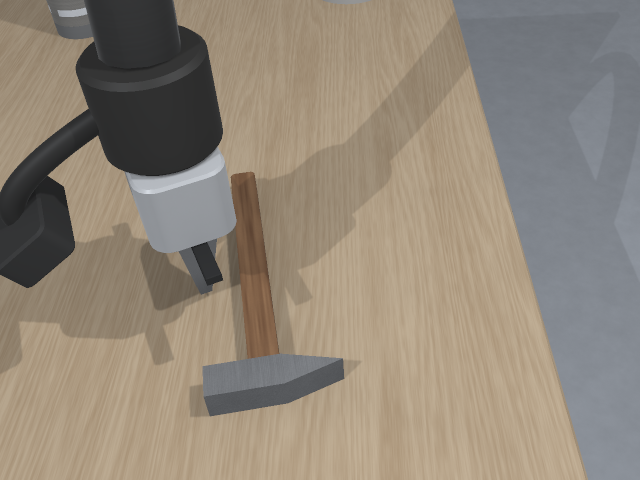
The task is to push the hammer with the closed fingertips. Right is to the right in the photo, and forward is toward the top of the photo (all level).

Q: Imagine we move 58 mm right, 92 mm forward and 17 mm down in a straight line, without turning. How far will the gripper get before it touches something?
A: About 28 mm
